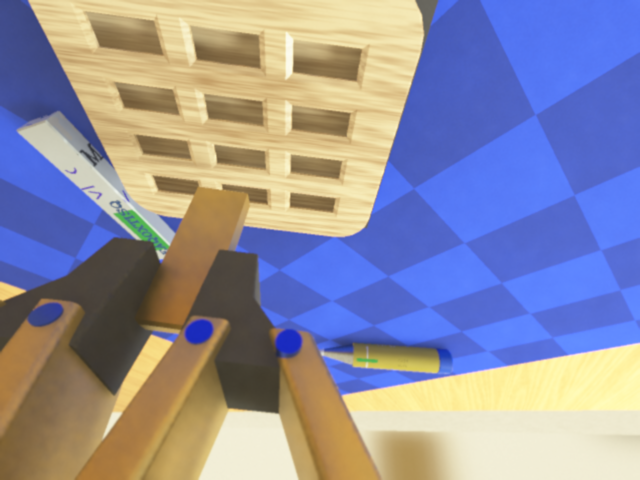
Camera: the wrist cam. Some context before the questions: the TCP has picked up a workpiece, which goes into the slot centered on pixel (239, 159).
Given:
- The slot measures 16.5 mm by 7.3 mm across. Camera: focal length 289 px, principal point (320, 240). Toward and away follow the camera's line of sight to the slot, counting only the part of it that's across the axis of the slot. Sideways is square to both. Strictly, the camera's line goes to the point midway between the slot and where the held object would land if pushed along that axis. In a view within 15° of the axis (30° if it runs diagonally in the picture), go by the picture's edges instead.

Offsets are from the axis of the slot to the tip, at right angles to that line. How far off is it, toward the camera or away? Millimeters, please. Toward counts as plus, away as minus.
-6 mm

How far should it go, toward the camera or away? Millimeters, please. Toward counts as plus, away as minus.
+6 mm

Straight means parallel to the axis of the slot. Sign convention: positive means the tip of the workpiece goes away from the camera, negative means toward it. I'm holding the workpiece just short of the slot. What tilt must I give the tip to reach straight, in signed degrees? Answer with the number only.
8

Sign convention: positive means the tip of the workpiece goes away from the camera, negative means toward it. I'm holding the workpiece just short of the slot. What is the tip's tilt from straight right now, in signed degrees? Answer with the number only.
-8

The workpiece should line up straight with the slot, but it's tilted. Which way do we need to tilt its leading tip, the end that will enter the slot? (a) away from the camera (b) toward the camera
a
